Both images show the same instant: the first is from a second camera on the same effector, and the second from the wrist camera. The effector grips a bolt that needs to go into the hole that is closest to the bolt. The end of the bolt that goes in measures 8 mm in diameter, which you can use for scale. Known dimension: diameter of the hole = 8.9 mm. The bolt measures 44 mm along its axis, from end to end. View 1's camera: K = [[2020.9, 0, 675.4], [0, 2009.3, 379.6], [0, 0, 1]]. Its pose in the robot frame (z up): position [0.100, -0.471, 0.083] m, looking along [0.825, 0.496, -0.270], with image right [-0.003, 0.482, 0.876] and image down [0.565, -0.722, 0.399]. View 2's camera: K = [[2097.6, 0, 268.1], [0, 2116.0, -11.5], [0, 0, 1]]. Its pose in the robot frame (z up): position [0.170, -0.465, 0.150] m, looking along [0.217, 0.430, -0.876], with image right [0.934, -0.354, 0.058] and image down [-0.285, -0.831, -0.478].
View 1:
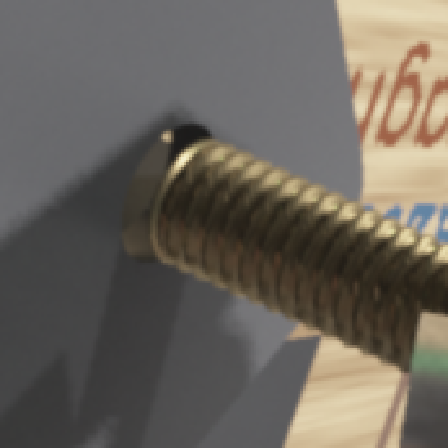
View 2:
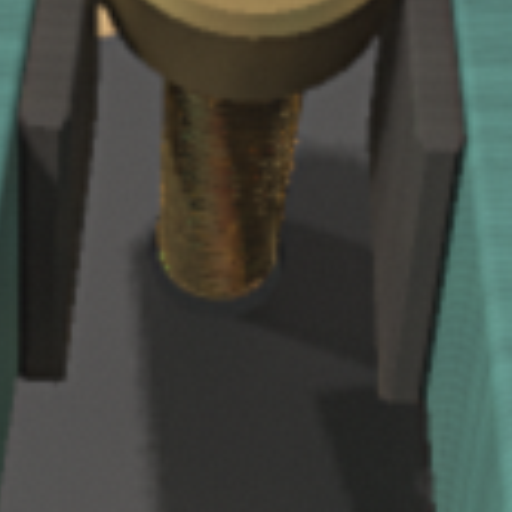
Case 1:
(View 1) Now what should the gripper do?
It's lined up and straight, so push it straight in.
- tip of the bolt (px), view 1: (187, 198)
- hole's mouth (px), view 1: (170, 193)
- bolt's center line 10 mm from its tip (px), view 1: (329, 263)
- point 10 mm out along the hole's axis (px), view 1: (312, 258)
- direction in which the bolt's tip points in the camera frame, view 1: [-0.88, -0.40, 0.26]
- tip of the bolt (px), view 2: (217, 245)
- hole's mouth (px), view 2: (217, 253)
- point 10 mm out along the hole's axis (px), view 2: (222, 193)
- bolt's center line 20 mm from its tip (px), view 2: (231, 110)
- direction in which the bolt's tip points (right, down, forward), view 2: [-0.06, 0.49, 0.87]
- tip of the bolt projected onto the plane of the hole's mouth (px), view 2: (217, 250)
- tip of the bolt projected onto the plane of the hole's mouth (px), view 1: (172, 192)
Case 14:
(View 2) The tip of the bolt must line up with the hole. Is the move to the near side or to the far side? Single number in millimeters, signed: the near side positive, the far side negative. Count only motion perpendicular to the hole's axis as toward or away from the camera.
0
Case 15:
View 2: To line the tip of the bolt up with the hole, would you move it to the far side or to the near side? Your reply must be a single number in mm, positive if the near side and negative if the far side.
0
